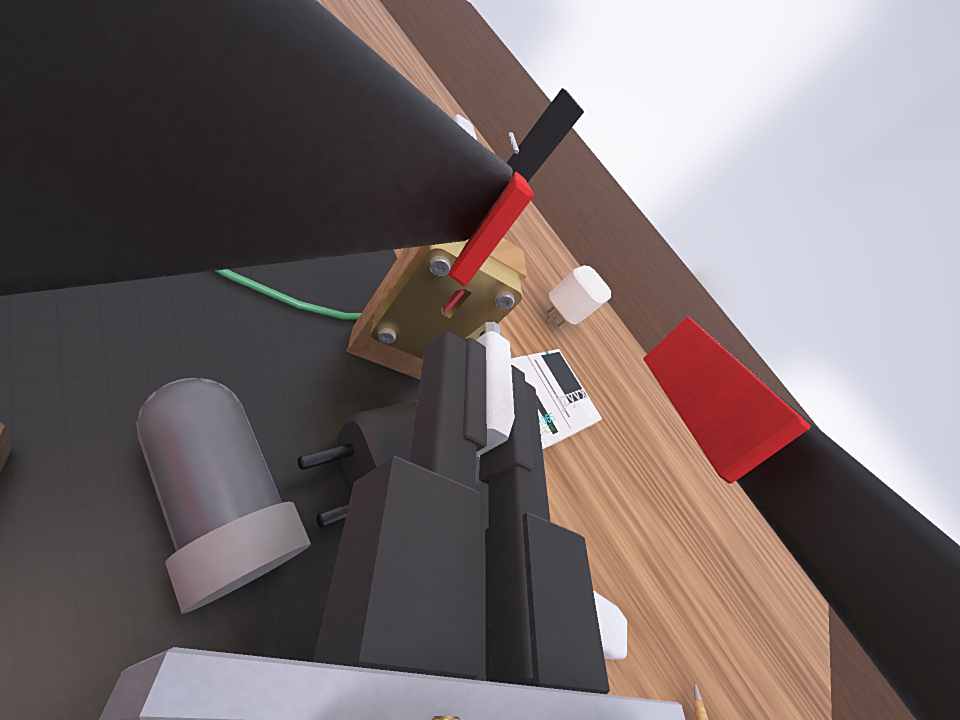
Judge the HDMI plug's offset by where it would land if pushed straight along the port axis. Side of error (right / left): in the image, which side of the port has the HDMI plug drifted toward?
Right
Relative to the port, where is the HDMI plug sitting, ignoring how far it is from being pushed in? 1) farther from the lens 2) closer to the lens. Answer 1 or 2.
1
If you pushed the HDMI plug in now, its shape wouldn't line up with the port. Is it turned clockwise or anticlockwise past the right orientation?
It's turned clockwise past it.
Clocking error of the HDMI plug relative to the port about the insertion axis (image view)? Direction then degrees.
CW 8 deg
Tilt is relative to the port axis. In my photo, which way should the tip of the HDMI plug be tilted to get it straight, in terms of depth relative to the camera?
Toward the camera
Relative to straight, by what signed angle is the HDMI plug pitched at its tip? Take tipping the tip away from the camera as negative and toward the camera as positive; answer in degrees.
-4°
